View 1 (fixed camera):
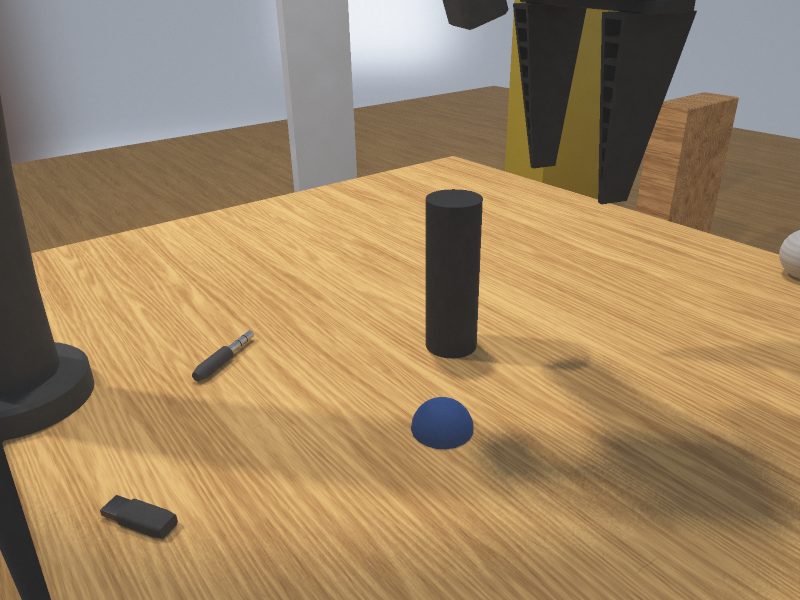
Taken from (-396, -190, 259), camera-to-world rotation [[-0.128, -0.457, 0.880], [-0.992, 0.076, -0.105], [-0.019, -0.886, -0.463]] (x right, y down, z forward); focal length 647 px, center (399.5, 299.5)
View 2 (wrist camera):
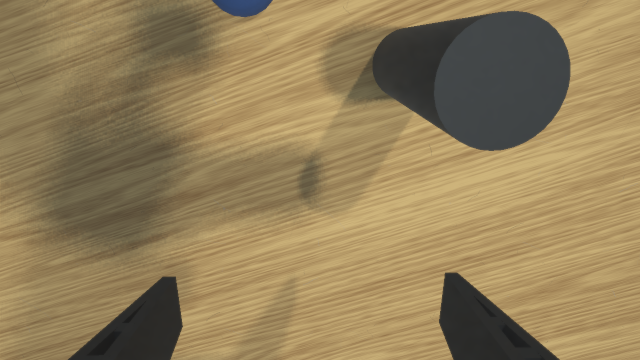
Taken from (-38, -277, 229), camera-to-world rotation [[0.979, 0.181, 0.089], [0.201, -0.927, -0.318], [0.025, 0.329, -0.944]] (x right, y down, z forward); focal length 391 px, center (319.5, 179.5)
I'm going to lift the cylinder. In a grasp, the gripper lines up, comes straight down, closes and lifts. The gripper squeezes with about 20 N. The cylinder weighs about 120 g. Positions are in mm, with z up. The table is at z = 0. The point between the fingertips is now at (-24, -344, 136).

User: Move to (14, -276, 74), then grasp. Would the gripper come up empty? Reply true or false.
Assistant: false
